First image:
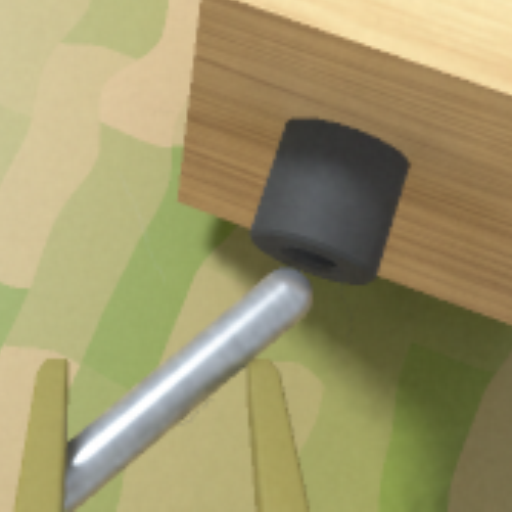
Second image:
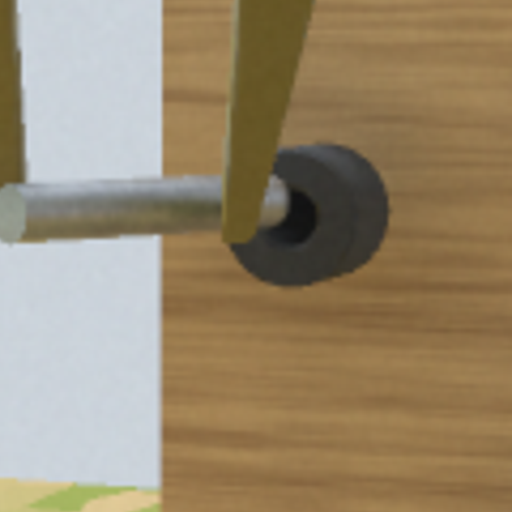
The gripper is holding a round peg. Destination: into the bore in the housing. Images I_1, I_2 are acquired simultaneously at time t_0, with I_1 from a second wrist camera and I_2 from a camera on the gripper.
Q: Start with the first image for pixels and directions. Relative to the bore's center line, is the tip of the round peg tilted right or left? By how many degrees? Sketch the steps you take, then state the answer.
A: Tip at [306, 278]
20 mm back along its center line: [129, 427]
If it were straight, that would be at [234, 506]
The difference has a component of 124.1 px left
At about 11.94 px/mm, that's 124.1 / 11.94 = 10.4 mm
Its rear end leans asin(10.4 / 20) = 31° that way, so its tip points right
Answer: 31 degrees right

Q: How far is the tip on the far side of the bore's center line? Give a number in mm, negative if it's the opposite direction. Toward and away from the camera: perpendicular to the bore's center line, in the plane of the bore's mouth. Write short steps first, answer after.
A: The first image: tip at [306, 278], bore at [310, 260]
The second image: tip at [282, 199], bore at [288, 218]
Let g be the gap along the axis, d the offset away from the first image's camera, and s the offset to the right in the first image
s ≈ 0.1 mm
In the first image it looks 1.7 mm out along the axis: 0.97 g + 0.22 d = 1.7
In the second image it looks -1.6 mm across the axis (down is positive): 0.98 d + 0.17 s = -1.6
Solving: g = 2.1 mm, d = -1.6 mm
Answer: -1.6
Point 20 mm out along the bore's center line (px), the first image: [240, 483]
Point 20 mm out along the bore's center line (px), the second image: [214, 232]
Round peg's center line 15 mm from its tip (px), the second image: [143, 207]
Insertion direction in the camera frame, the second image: [0.35, -0.16, 0.92]
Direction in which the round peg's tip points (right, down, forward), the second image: [0.78, -0.11, 0.61]
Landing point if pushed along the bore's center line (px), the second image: [289, 198]
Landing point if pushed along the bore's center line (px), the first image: [313, 256]

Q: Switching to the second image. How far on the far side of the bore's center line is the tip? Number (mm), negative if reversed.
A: -0.4

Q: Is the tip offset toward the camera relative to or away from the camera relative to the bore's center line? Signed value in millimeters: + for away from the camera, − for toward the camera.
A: -0.4

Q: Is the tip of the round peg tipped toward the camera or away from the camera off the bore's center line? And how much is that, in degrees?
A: 31 degrees toward

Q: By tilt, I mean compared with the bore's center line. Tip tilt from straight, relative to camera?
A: 31° toward the camera.
